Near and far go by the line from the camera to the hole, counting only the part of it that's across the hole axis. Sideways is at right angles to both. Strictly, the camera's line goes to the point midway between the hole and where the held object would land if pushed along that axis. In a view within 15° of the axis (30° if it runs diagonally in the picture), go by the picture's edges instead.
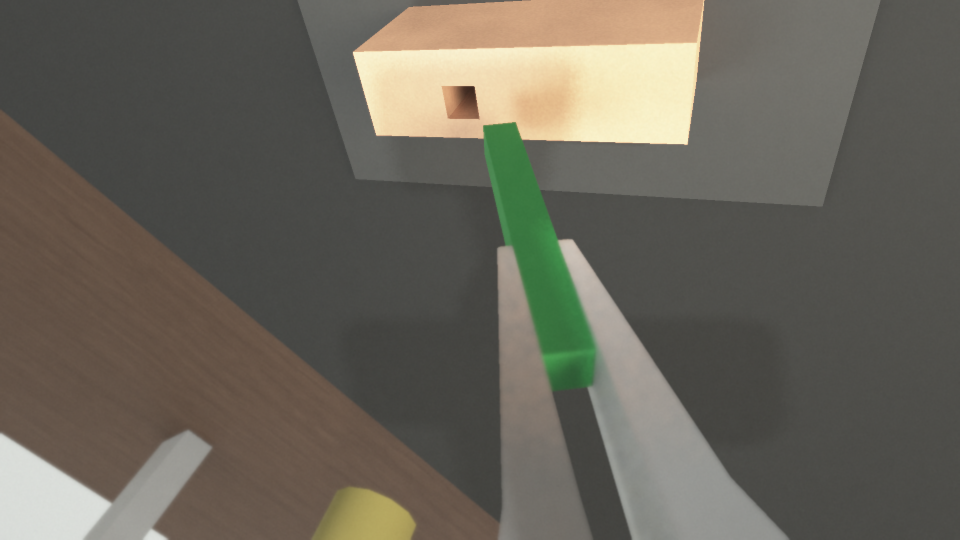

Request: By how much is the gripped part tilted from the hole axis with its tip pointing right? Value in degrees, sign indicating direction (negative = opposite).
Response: -19

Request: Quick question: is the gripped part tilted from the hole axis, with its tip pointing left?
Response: yes

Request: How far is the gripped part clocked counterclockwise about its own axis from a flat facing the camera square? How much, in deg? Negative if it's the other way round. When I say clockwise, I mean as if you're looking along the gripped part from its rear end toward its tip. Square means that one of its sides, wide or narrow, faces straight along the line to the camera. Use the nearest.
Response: -12

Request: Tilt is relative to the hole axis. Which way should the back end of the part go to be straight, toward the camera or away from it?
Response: Away from the camera, by 17°.

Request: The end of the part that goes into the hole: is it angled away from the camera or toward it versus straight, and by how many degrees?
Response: Away from the camera, 17°

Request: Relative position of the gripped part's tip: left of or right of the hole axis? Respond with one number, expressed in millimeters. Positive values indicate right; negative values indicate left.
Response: +14

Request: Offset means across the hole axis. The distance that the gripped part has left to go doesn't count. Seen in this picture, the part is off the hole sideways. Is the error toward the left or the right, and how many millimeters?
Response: Toward the right, 14 mm

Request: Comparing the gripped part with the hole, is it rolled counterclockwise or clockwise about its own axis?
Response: clockwise

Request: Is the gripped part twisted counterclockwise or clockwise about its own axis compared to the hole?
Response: clockwise
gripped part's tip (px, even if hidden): (499,138)
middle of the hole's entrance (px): (460,102)
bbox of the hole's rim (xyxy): [441, 85, 479, 119]
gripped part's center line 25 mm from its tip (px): (514,188)
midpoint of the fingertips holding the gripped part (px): (533,259)
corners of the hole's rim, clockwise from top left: (441,85), (474,85), (479,119), (447,118)
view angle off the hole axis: 33 degrees
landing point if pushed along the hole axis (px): (510,120)
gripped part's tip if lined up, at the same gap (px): (447,119)
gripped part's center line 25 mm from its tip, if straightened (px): (466,191)
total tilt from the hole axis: 25 degrees
